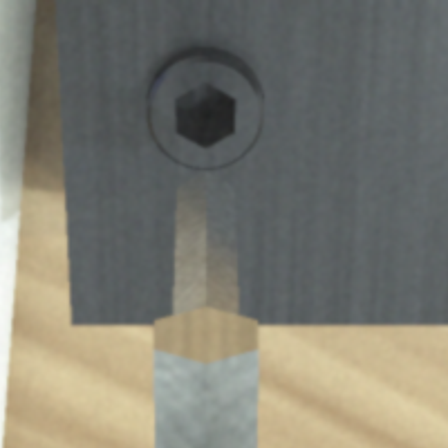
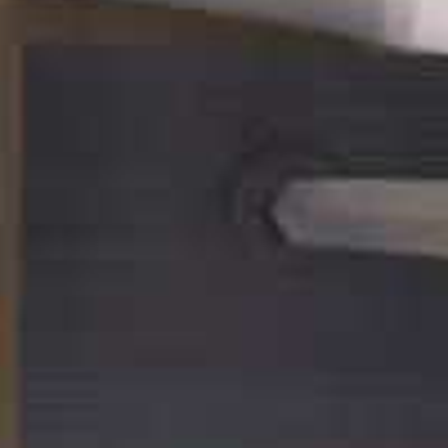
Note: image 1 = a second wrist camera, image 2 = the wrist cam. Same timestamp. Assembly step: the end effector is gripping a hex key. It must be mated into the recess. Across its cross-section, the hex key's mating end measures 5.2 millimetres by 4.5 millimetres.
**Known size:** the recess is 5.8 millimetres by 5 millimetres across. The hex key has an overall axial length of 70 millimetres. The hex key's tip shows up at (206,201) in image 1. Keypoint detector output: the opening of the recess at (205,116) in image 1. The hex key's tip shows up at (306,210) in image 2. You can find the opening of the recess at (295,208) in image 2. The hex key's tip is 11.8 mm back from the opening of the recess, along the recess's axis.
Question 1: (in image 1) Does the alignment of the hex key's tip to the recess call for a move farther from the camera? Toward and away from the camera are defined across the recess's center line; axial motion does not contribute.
No
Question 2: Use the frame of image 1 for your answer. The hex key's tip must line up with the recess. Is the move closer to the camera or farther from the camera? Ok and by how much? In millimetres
Closer, 2.3 mm
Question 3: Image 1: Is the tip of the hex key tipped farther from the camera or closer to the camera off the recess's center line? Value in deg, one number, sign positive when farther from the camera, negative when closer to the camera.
0
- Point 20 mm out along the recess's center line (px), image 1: (205,217)
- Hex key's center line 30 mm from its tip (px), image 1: (206,389)
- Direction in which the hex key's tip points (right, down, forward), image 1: [0.00, -0.61, 0.79]
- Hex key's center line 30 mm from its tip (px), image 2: (430,217)
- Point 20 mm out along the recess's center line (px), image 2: (368,212)
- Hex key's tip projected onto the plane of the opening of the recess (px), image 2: (265,208)
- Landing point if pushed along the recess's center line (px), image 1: (206,142)
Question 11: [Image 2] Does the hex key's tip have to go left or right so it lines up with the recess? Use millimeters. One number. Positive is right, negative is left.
+2.3
